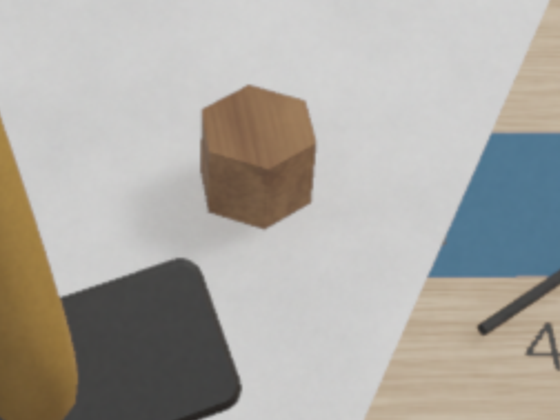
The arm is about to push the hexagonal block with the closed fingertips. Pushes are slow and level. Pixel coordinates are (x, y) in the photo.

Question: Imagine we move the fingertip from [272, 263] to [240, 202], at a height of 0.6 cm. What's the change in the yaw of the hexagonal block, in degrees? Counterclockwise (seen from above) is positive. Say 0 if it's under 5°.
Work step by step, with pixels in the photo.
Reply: In the photo, it goes mostly up.
The center of mass is at [256, 156]. Projected to the push's height, it's at [255, 172].
The push's line passes left of the center of mass.
Pushing up, left of the center of mass, turns it clockwise.
Answer: -11
